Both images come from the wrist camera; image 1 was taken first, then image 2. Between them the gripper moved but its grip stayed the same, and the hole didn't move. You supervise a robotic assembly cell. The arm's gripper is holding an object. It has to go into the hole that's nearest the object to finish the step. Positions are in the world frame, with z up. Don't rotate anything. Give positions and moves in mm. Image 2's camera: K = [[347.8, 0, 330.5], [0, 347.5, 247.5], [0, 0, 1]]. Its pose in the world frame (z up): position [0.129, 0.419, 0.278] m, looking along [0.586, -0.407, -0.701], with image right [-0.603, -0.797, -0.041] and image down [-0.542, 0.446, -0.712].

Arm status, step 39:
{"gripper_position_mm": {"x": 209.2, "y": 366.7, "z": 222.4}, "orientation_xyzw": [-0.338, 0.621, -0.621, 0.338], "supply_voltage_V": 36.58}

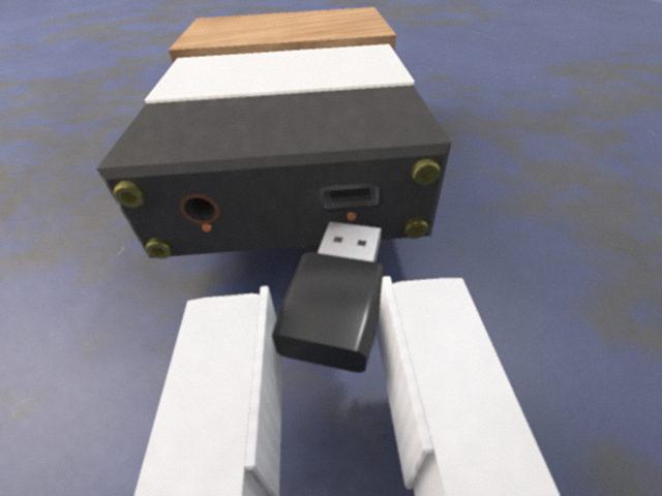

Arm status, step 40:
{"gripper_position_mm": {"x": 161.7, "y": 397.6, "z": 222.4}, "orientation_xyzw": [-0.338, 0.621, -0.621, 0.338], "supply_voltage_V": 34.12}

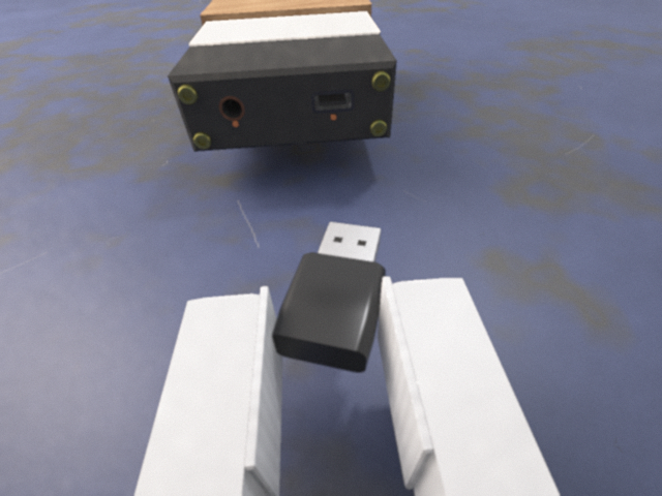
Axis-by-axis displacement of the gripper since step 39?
{"x": -47.5, "y": 30.9, "z": 0.0}
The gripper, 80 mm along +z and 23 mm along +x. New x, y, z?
{"x": 184.7, "y": 397.6, "z": 302.4}
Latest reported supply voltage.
34.12 V
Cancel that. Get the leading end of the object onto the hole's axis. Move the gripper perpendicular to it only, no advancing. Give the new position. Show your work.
Now at {"x": 161.7, "y": 397.6, "z": 222.4}
Move by {"x": 0.1, "y": 0.2, "z": 5.6}
x: 161.7 + 0.1 = 161.8
y: 397.6 + 0.2 = 397.8
z: 222.4 + 5.6 = 228.0
Final answer: {"x": 161.8, "y": 397.8, "z": 228.0}
